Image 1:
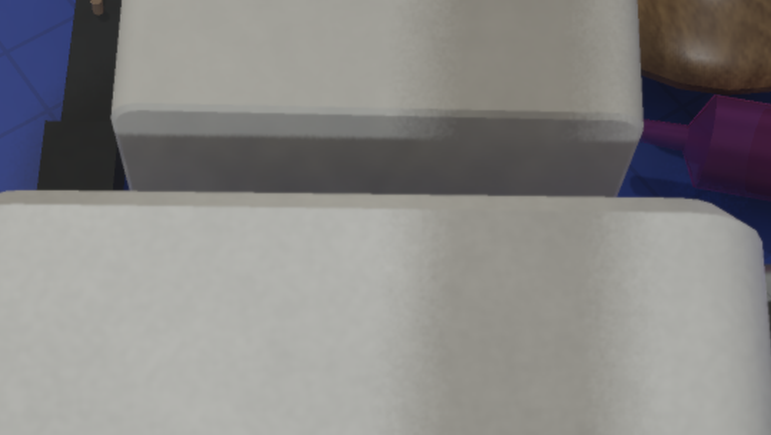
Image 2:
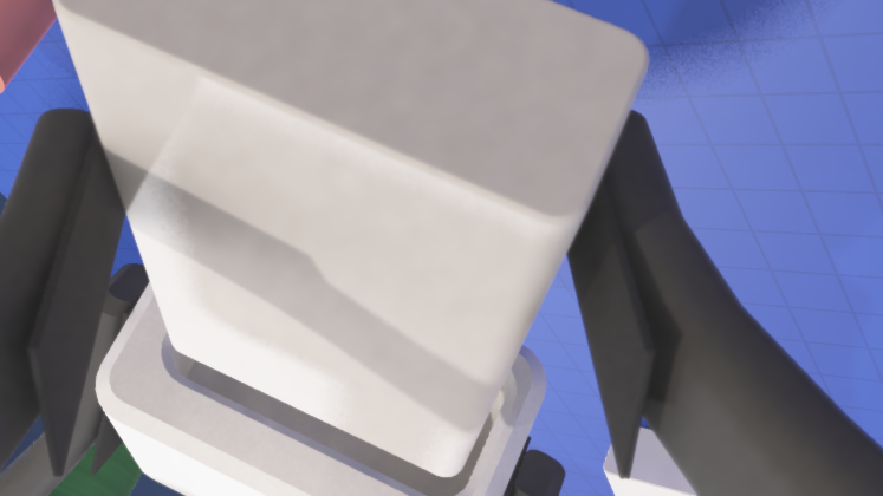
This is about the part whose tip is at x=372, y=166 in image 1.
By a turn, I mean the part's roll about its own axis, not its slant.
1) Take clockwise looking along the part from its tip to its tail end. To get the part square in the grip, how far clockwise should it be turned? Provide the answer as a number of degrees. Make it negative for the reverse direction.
25.4

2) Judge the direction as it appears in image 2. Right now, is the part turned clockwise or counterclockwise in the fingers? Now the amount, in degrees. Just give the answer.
Clockwise, 25.4°

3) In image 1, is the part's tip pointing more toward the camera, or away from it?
Toward

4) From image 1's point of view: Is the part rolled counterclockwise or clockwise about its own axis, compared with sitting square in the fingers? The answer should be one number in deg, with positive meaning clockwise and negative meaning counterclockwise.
-25.4

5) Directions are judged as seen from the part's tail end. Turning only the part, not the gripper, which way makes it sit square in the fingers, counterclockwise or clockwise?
Counterclockwise
